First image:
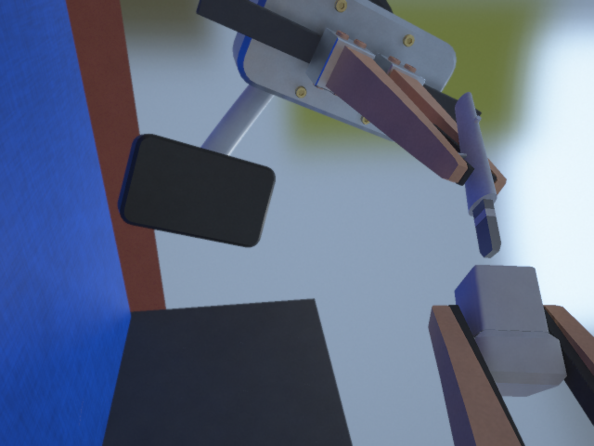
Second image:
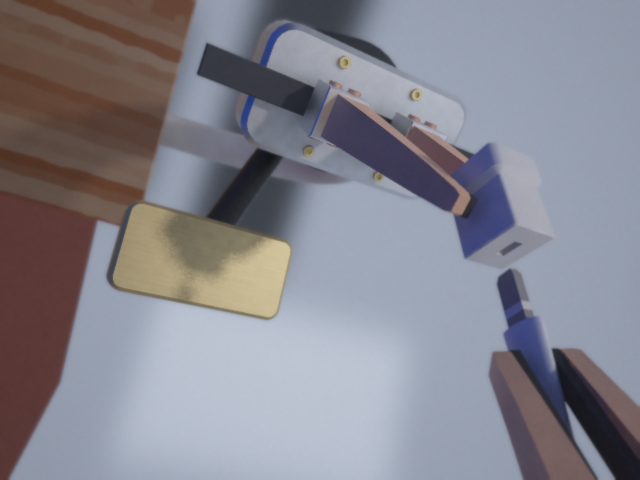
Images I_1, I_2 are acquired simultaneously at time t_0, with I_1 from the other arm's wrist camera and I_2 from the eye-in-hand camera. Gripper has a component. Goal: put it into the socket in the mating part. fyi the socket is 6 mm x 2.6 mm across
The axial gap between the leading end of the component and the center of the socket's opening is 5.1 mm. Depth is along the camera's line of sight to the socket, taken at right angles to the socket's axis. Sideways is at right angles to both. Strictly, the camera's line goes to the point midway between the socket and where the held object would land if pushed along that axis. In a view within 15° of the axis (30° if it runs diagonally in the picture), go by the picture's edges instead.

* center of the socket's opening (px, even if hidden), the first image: [491, 278]
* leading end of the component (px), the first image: [491, 254]
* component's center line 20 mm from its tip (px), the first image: [477, 181]
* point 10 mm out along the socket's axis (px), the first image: [485, 239]
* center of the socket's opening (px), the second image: [508, 249]
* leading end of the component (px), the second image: [506, 272]
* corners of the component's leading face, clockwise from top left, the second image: [498, 276], [509, 267], [516, 269], [504, 277]
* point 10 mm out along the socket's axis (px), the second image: [520, 288]
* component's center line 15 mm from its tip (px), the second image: [524, 335]
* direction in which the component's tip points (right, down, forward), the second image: [-0.05, -0.83, 0.56]
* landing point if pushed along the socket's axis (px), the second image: [501, 253]
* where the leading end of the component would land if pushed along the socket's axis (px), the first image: [494, 275]
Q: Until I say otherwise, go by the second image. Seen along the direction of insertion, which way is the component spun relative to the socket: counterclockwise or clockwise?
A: It's spun counterclockwise.
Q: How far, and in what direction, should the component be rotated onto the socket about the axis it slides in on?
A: 8 degrees clockwise
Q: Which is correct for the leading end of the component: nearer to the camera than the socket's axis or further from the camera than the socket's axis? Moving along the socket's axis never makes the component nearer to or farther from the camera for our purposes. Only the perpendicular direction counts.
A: further
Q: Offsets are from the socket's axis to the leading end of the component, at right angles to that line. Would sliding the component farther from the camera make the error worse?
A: Yes
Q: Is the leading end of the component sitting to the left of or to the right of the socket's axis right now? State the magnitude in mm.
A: left, 1.9 mm
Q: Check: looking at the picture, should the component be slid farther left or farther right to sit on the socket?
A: Farther right
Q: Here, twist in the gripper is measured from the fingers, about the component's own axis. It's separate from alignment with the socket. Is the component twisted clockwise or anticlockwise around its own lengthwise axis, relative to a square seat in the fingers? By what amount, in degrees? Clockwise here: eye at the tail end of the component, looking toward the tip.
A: clockwise, 21°
